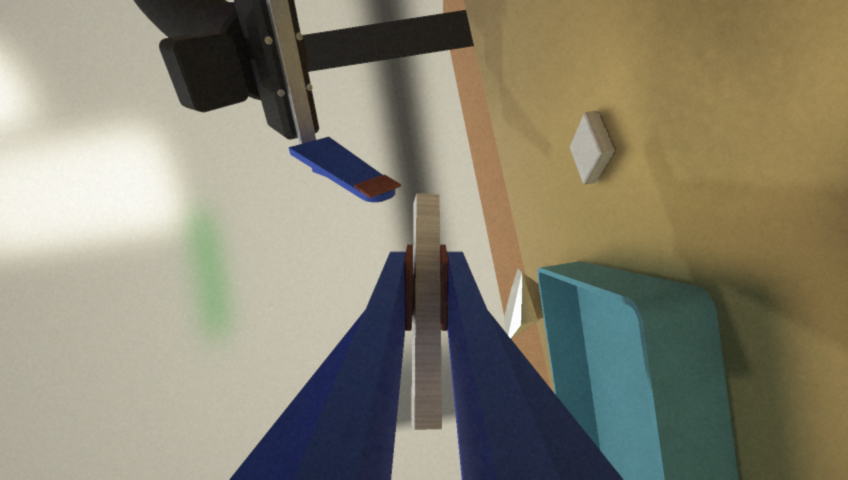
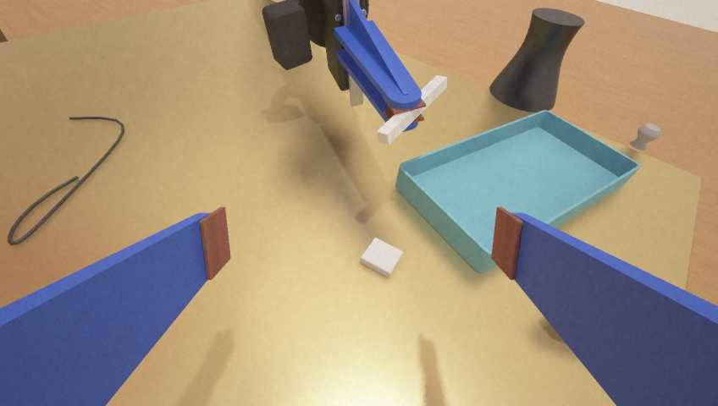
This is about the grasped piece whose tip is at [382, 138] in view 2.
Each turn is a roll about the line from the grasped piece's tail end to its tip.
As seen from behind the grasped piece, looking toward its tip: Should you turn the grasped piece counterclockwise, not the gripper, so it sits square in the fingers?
yes
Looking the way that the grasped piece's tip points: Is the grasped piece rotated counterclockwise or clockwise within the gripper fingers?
clockwise
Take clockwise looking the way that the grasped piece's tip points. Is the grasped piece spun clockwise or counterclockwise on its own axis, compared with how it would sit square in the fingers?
clockwise
